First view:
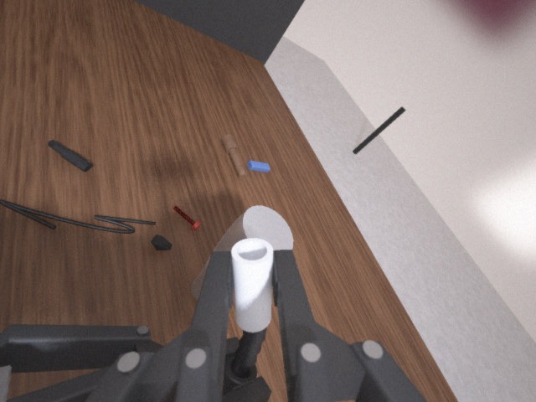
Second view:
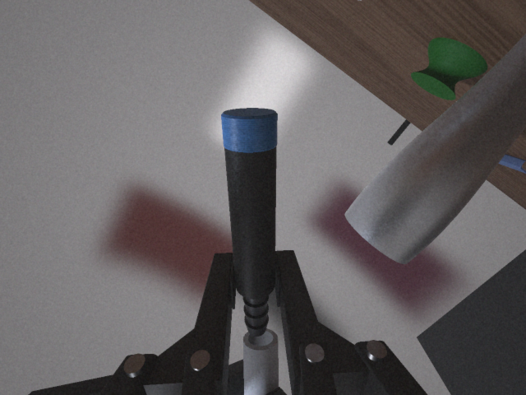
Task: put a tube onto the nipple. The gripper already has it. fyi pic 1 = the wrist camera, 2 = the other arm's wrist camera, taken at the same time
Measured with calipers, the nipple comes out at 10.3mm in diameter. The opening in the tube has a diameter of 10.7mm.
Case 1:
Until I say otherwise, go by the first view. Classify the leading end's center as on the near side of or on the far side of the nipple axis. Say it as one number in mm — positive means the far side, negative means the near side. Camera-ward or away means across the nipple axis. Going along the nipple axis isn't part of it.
-1.0
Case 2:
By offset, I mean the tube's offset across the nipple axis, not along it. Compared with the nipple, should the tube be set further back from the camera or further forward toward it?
Further back
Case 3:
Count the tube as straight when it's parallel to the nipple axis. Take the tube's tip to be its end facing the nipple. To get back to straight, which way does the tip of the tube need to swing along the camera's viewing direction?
Toward the camera
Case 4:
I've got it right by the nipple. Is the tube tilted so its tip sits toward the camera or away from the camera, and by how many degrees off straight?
Tip away from the camera, 17°
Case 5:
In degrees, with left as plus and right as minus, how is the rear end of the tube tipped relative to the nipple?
+14°
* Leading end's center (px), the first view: (253, 316)
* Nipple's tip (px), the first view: (258, 323)
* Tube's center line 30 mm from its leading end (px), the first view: (252, 261)
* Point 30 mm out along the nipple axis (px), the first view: (280, 262)
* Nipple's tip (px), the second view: (256, 327)
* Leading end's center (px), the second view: (260, 337)
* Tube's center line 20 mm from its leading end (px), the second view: (261, 381)
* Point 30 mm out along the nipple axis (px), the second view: (258, 369)
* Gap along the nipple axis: 2.8 mm
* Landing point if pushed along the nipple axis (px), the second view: (260, 333)
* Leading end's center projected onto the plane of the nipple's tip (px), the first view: (251, 322)
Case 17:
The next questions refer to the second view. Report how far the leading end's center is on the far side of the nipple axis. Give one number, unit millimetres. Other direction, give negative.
-2.7
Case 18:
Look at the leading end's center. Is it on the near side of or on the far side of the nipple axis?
Near side
